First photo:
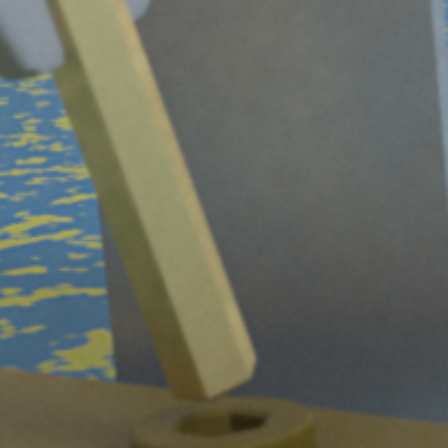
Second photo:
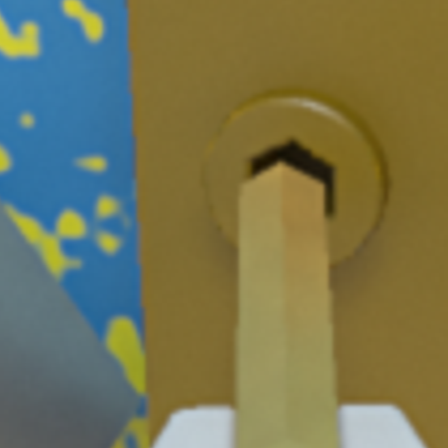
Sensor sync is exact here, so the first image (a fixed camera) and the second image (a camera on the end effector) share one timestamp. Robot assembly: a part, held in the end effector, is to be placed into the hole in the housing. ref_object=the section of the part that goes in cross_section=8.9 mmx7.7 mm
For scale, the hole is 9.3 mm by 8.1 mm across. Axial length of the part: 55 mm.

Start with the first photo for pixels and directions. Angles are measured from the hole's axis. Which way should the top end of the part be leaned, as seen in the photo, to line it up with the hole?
Right

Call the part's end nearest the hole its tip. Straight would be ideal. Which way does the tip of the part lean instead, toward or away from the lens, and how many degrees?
Away from the lens, 7°

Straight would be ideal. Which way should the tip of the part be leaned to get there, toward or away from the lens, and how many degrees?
Toward the lens, 7°
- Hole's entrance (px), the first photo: (220,421)
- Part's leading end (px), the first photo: (217,383)
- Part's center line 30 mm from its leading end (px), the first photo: (110,97)
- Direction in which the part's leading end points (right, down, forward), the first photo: [0.33, 0.92, 0.23]
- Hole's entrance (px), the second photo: (291,188)
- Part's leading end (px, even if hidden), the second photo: (282,203)
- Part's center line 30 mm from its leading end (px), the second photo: (285,375)
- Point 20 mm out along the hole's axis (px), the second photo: (235,272)
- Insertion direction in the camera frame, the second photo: [0.22, -0.48, 0.85]
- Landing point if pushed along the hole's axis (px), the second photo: (291,188)
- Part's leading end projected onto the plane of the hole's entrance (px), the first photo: (220,422)

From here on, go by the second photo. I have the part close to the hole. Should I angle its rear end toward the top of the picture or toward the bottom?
Top

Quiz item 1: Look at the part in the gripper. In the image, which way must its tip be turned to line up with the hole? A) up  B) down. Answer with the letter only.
B

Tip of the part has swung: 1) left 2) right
1
